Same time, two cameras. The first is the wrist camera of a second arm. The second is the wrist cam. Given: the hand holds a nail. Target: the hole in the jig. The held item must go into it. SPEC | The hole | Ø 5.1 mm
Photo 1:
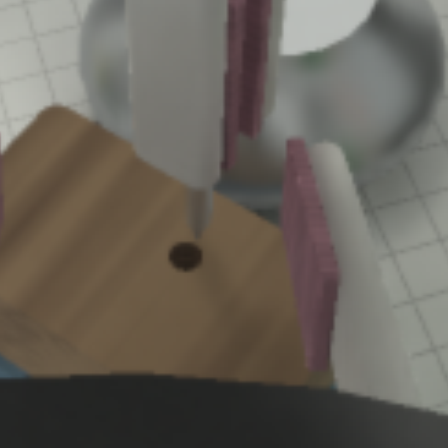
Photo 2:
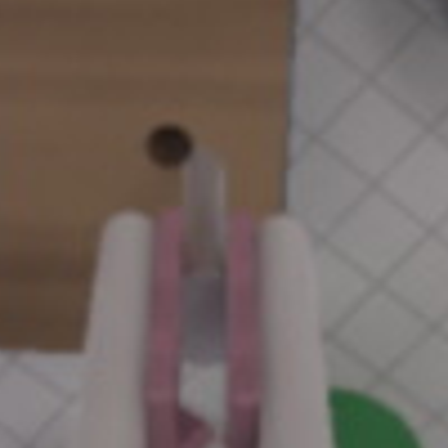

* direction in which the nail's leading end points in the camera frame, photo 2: [0.01, -0.48, 0.88]
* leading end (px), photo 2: (203, 145)
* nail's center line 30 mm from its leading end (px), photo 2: (204, 275)
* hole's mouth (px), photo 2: (169, 146)
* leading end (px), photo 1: (197, 238)
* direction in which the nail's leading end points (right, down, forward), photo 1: [0.04, 0.55, 0.84]

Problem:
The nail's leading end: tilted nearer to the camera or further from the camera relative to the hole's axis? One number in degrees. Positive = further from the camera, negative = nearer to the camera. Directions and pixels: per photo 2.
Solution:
0
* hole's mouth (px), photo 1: (185, 256)
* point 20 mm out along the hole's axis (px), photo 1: (185, 182)
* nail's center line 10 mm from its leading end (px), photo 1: (198, 201)
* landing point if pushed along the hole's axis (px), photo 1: (197, 238)
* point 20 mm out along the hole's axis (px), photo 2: (163, 228)
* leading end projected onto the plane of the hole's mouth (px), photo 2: (203, 145)

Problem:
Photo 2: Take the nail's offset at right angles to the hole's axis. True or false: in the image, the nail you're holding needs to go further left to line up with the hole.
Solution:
True

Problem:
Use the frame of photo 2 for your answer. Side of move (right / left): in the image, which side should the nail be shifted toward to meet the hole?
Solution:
Left

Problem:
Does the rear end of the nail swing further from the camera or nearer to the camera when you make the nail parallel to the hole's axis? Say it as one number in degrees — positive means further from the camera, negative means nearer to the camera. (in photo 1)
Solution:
-1

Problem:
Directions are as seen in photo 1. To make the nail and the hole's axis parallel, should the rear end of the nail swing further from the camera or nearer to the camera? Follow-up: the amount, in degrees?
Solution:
nearer, 1 degree
